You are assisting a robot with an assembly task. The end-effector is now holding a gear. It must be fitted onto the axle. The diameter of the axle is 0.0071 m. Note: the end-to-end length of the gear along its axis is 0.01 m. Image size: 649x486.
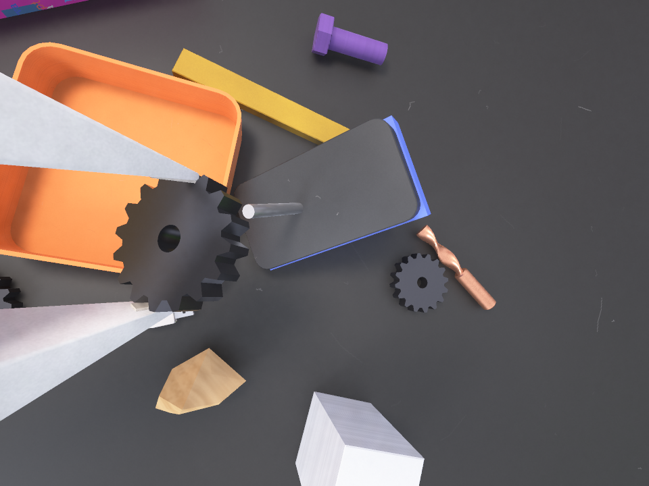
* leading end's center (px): (191, 243)
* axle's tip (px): (248, 211)
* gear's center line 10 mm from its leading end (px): (169, 238)
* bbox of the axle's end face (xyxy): [242, 204, 254, 218]
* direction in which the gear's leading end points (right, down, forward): [0.30, 0.17, 0.94]
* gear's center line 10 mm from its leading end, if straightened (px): (167, 247)
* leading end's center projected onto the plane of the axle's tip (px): (265, 230)
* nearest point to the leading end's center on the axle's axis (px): (169, 216)
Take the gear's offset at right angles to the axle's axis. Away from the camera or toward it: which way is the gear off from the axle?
toward
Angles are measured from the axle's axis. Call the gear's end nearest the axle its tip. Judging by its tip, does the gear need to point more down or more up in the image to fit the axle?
up
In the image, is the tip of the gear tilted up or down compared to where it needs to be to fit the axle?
down
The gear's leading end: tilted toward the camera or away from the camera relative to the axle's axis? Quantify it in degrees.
away, 5 degrees
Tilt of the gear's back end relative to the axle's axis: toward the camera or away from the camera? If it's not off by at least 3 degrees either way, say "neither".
toward
